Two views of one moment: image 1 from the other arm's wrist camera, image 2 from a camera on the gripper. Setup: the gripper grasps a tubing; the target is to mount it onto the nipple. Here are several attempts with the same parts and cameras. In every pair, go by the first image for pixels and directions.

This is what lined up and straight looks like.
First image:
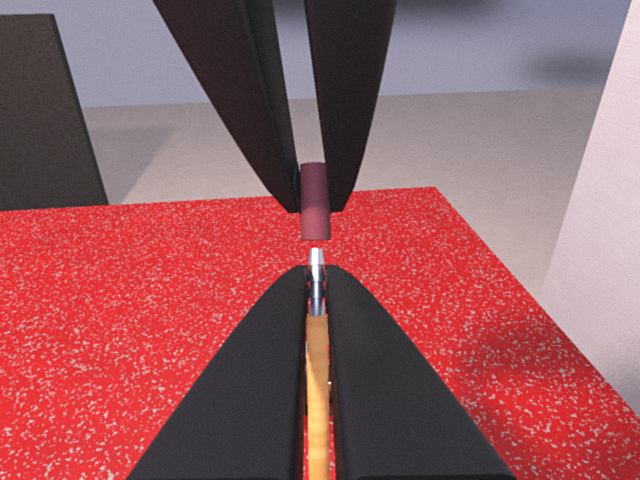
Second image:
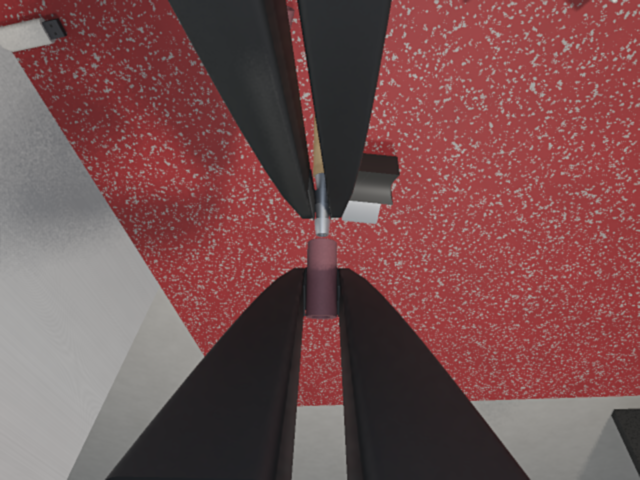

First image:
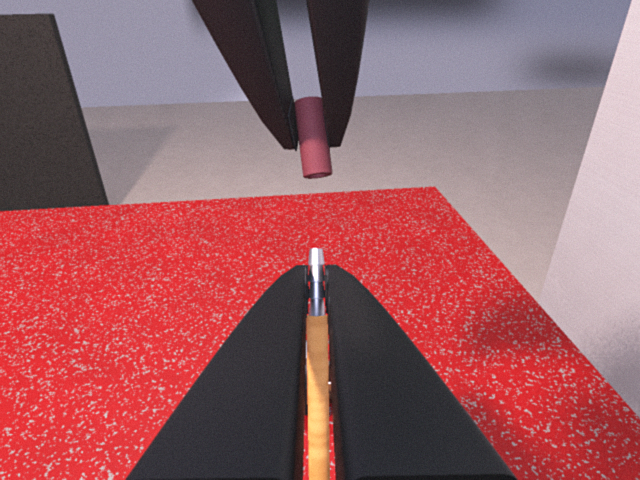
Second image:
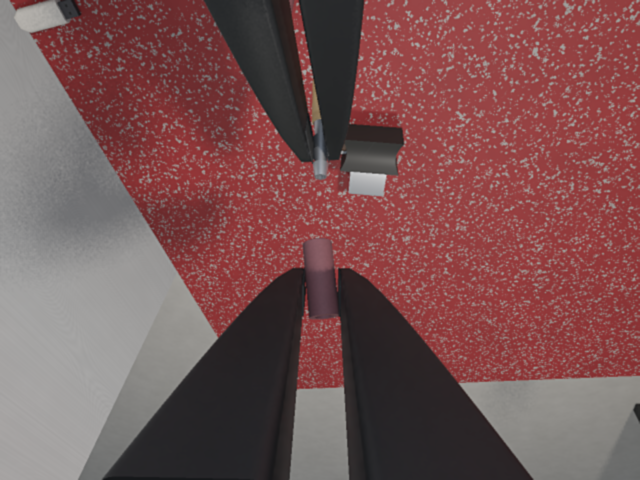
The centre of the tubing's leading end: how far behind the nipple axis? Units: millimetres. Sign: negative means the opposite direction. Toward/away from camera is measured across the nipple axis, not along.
0.8
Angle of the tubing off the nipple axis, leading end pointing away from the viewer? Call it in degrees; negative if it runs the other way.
-0.6
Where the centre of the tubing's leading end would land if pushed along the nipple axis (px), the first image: (319, 248)

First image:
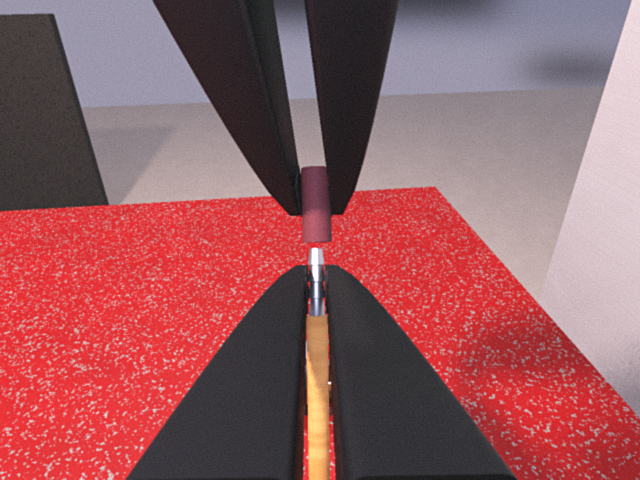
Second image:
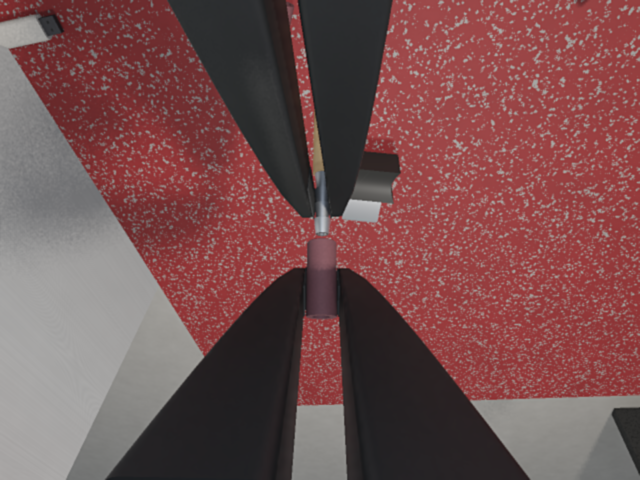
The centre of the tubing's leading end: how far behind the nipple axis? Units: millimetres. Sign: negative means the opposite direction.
3.4
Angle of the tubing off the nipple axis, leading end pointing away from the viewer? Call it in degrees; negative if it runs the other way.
0.5
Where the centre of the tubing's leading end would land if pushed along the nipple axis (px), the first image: (317, 248)

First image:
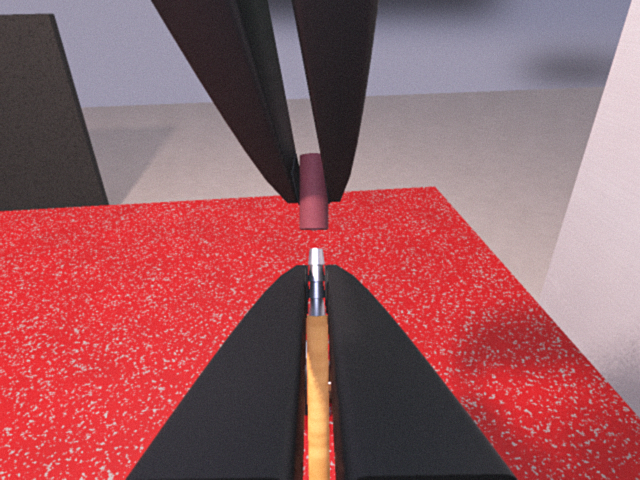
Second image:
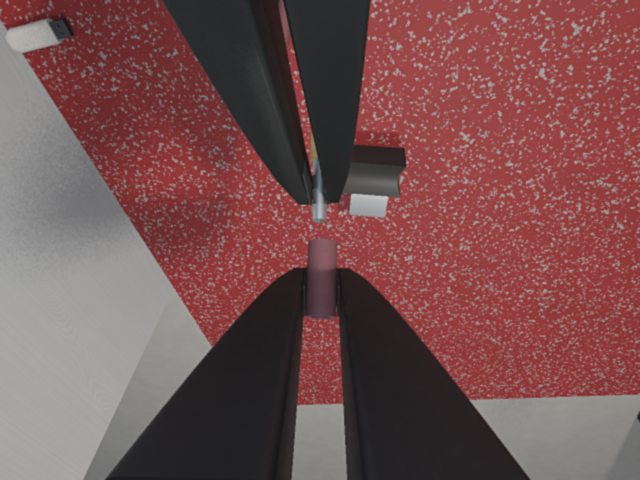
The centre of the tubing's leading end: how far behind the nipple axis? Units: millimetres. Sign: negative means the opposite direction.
4.5
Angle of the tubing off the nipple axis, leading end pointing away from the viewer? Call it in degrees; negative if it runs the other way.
-0.8
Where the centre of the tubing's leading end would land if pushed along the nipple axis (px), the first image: (314, 248)

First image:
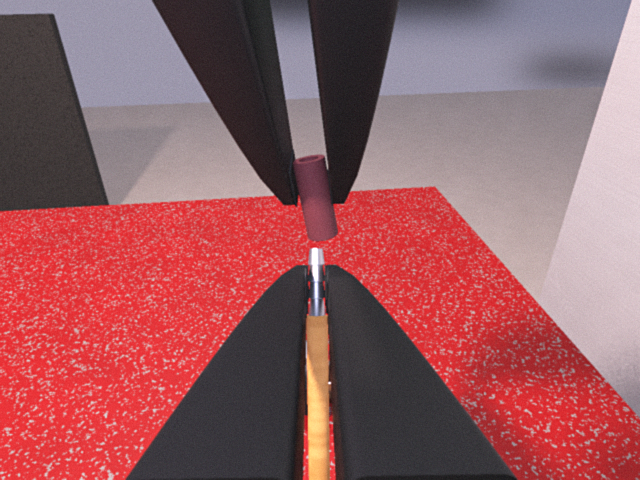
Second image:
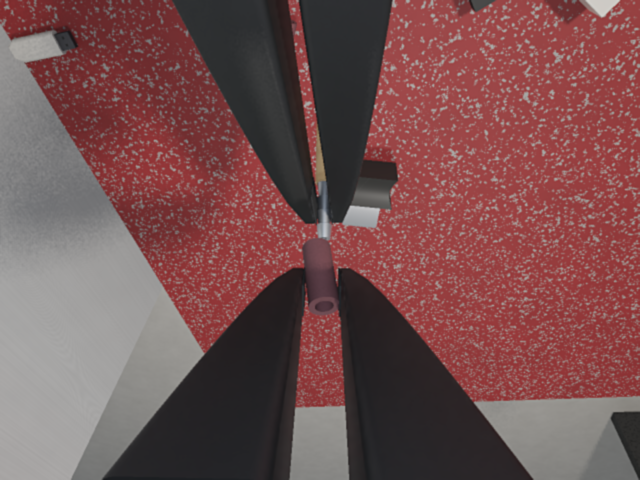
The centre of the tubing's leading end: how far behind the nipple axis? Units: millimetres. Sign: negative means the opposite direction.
-4.9
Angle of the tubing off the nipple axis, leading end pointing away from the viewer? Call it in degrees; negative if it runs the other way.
23.5
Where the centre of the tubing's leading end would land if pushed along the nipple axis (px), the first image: (323, 248)

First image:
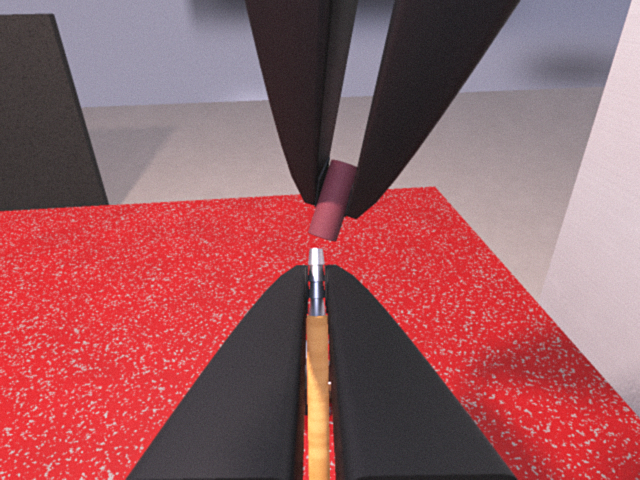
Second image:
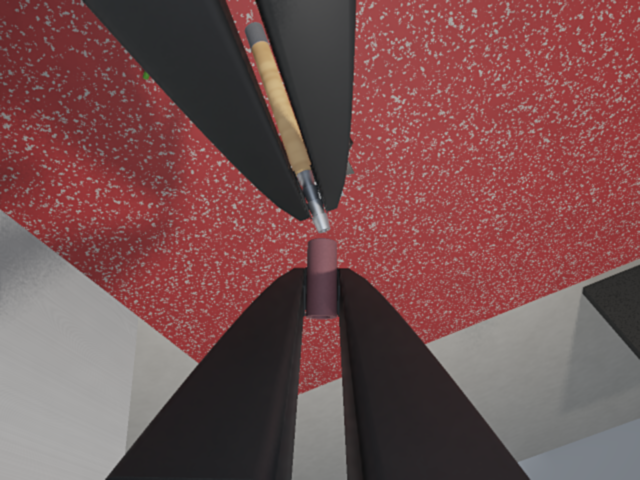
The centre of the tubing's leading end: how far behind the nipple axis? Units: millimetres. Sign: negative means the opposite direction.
-0.2
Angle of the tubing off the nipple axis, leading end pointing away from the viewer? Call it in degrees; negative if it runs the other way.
5.9
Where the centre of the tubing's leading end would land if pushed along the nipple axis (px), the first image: (322, 248)
